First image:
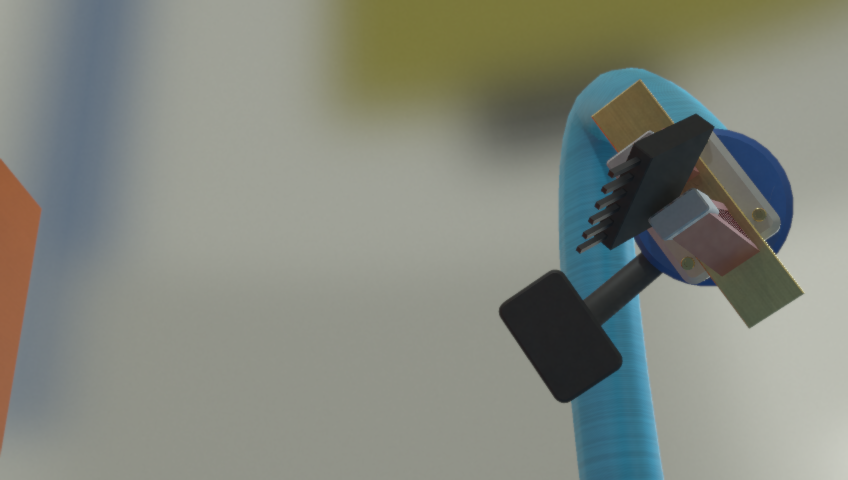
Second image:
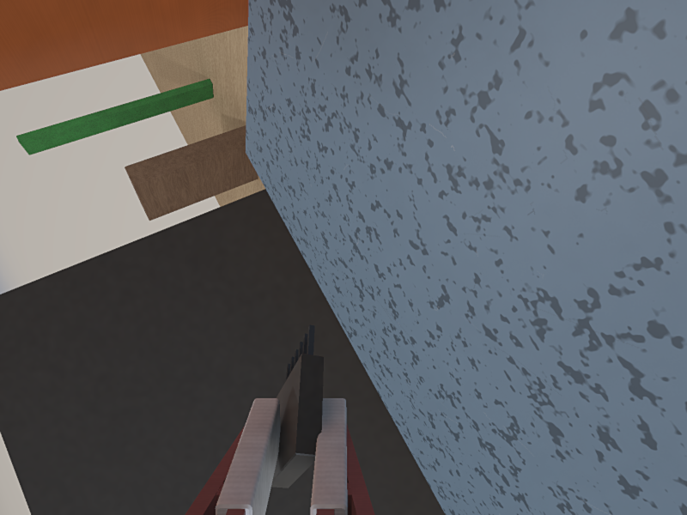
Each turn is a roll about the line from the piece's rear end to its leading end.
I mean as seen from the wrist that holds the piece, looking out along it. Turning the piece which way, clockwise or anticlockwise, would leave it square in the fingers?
anticlockwise

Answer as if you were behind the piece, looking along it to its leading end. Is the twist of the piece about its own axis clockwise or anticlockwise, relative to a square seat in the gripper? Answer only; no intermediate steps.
clockwise

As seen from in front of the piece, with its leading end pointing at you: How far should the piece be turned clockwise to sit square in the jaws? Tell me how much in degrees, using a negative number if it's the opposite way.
19

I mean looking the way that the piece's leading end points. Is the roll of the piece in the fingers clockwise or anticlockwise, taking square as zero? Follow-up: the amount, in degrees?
19° clockwise
